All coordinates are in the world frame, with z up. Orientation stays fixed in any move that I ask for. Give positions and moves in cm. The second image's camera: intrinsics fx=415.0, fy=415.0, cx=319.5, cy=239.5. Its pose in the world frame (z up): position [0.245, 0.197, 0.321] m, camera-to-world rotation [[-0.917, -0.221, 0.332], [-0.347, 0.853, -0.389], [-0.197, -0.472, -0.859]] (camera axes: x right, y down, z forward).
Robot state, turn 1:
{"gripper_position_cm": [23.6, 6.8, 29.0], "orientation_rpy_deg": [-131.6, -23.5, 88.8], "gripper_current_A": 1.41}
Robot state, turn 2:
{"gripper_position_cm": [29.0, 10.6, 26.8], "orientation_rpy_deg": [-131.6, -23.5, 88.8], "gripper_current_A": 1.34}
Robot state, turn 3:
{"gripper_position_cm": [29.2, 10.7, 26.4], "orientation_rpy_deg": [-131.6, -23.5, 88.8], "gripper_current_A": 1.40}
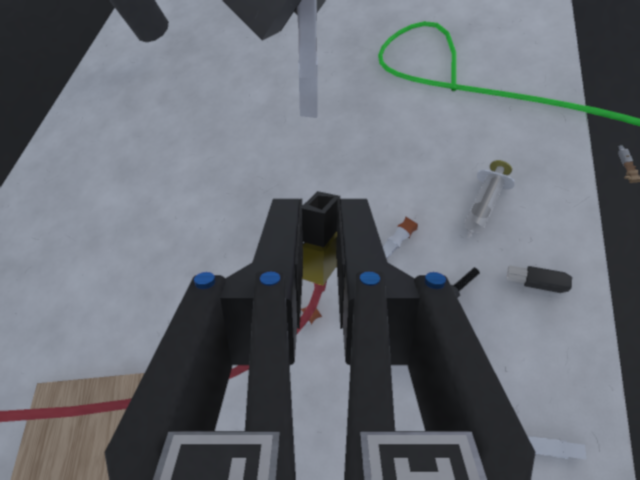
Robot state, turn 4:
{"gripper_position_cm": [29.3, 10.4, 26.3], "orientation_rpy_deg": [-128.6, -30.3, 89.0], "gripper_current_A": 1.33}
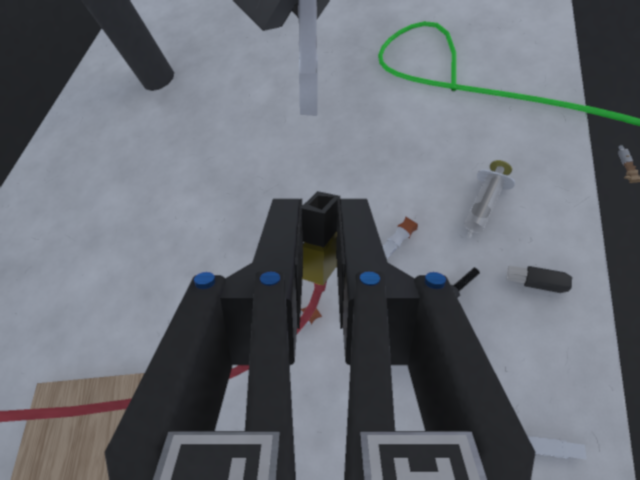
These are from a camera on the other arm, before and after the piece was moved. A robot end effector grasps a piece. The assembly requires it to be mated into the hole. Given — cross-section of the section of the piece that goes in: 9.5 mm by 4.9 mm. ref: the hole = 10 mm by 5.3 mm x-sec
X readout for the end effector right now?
29.3
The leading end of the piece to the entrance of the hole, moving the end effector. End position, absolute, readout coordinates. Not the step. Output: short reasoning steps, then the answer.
Now at [29.3, 10.4, 26.3]
Move by [-0.5, 1.5, -2.3]
x: 29.3 - 0.5 = 28.8
y: 10.4 + 1.5 = 11.9
z: 26.3 - 2.3 = 24.0
=> [28.8, 11.9, 24.0]
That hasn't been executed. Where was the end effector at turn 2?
[29.0, 10.6, 26.8]
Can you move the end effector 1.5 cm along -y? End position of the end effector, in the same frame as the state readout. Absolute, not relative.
[29.3, 8.9, 26.3]
